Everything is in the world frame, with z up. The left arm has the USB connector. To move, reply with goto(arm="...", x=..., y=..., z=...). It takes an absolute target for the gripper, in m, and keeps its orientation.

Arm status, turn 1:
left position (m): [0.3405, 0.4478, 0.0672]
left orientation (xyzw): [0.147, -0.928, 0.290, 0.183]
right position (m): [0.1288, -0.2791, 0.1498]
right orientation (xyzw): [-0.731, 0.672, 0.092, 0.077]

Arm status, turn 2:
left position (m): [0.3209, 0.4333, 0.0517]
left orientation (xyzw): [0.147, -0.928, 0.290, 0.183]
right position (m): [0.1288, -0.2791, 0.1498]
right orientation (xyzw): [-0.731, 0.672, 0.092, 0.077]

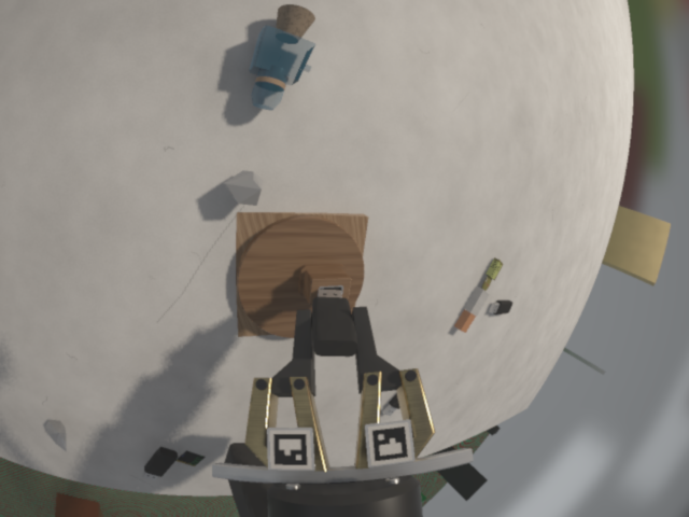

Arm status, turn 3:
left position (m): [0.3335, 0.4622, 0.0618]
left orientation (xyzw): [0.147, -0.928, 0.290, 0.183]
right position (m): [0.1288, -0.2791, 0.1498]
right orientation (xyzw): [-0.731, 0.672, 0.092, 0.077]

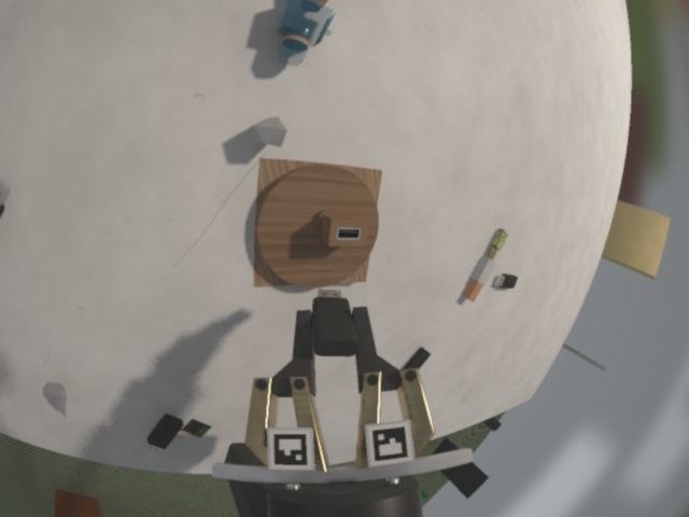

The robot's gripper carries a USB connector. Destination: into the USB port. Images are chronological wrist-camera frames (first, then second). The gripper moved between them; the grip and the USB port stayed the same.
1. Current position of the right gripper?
[0.1288, -0.2791, 0.1498]
